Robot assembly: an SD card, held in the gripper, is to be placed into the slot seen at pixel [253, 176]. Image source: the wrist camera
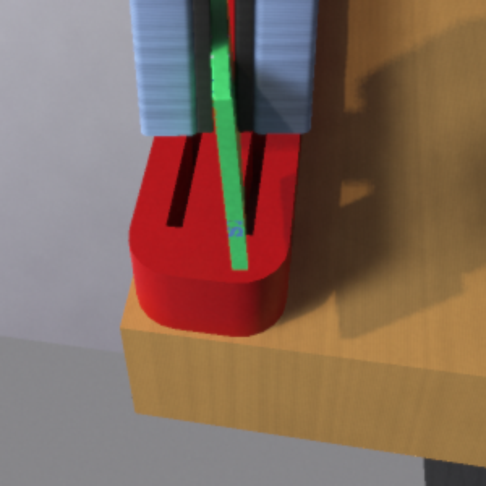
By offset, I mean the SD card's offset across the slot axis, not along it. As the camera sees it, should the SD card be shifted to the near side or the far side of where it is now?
the far side

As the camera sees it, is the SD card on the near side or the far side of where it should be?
the near side

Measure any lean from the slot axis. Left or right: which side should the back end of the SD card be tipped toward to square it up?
Right

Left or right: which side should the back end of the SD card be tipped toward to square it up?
Right

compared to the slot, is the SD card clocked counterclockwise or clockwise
counterclockwise

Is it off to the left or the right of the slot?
left
